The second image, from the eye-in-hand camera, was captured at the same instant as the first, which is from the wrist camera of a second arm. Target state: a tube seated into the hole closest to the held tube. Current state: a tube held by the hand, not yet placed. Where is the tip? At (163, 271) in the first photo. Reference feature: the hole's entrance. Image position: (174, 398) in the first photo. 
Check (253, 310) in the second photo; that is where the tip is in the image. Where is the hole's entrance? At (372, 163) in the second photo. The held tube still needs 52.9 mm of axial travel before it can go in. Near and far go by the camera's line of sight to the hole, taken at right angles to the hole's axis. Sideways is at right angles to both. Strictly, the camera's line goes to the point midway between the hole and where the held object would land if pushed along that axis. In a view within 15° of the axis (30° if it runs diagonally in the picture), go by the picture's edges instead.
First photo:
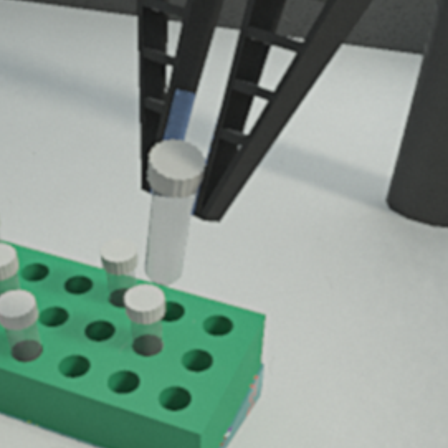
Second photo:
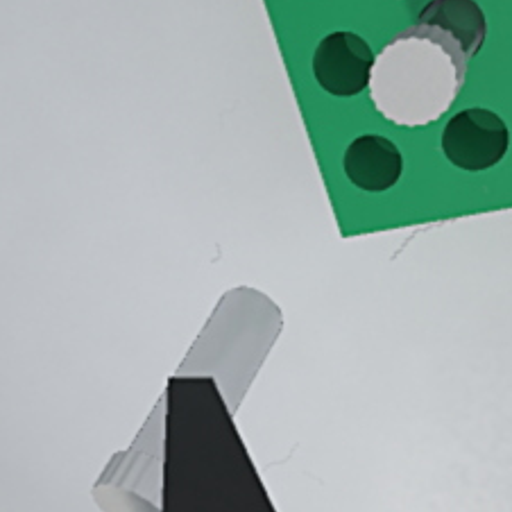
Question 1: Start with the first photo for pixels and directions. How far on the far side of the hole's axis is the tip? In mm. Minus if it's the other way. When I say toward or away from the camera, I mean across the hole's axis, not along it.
-0.2

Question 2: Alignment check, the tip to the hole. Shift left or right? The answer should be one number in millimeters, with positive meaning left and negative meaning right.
-2.1

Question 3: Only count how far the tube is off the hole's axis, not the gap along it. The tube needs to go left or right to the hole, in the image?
Right

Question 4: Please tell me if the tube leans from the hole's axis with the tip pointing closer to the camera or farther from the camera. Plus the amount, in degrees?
farther, 10.0°
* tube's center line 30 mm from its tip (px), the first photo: (174, 188)
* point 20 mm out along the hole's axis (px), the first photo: (173, 355)
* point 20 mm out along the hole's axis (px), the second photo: (336, 214)
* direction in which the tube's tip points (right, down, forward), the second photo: [0.47, -0.77, 0.43]
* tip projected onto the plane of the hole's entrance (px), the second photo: (364, 156)
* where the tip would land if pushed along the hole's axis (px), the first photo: (168, 399)
